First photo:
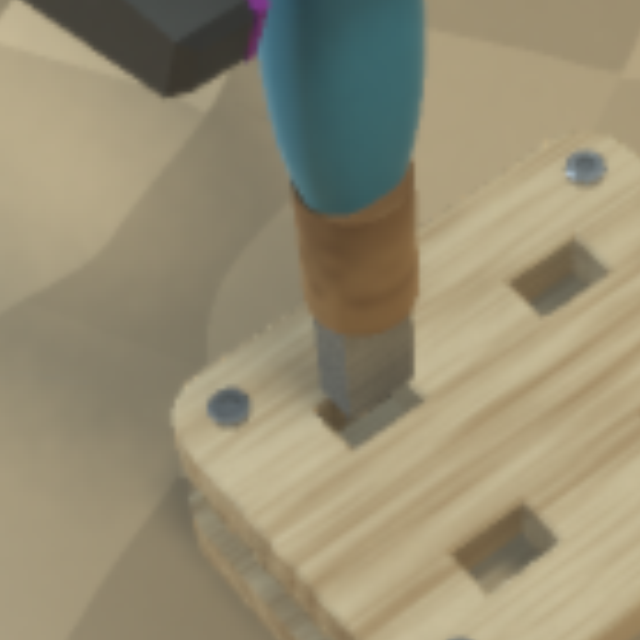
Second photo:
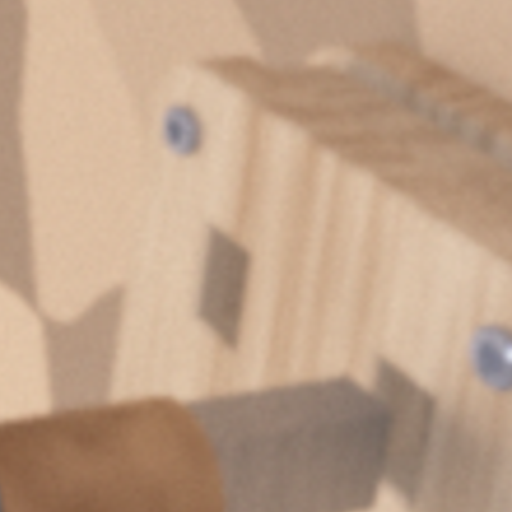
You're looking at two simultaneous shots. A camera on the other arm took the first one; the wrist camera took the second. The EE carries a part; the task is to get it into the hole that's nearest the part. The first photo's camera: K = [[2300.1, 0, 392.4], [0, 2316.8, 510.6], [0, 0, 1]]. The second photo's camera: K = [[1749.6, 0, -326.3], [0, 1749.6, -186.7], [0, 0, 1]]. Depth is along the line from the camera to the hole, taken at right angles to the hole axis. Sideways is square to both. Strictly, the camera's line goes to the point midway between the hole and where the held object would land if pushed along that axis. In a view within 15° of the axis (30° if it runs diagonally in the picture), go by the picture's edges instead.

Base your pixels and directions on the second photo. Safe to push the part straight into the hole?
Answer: Yes. It's lined up and straight, so push it straight in.
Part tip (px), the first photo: (368, 384)
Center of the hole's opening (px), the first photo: (370, 404)
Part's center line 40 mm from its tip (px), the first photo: (346, 89)
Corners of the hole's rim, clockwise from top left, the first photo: (317, 410), (388, 362), (424, 398), (352, 447)
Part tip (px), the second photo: (363, 440)
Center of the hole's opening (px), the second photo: (392, 430)
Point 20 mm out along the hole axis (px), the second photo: (140, 477)
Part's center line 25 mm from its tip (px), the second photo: (37, 500)
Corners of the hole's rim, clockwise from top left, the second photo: (375, 355), (430, 398), (409, 506), (356, 460)
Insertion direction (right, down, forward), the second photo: [0.94, -0.03, 0.33]
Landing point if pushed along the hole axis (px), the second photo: (395, 434)
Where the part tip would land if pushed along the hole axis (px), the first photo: (369, 401)
